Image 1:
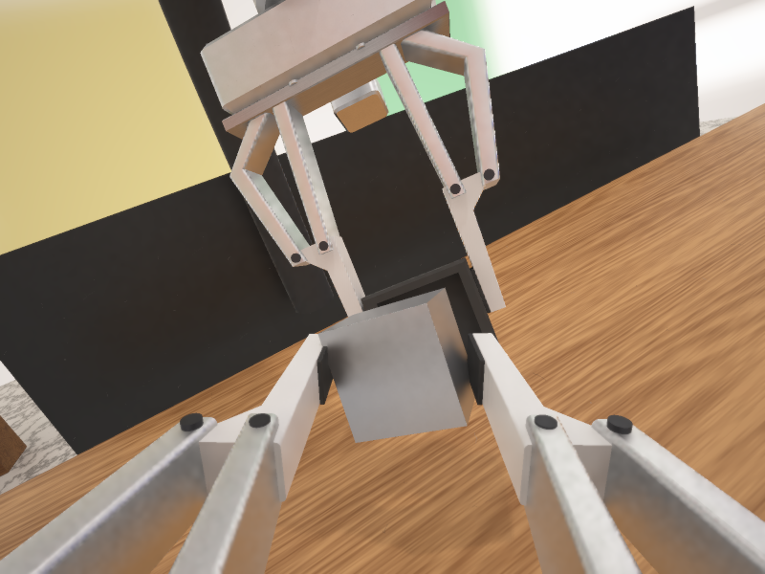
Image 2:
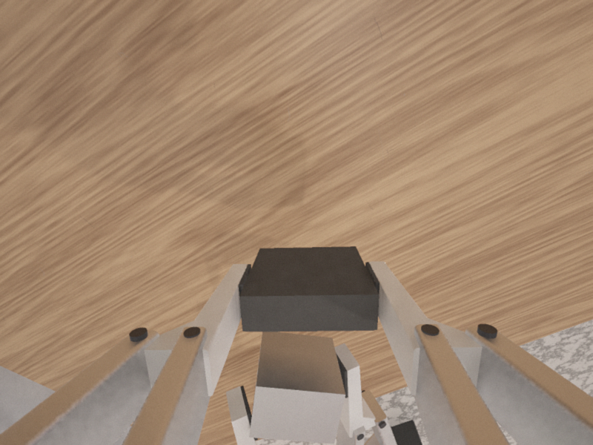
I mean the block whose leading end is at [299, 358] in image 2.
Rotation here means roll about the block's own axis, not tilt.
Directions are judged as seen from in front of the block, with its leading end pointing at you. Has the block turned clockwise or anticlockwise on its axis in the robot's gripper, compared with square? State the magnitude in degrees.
19° clockwise
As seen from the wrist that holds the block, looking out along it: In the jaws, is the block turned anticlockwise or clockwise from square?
Anticlockwise
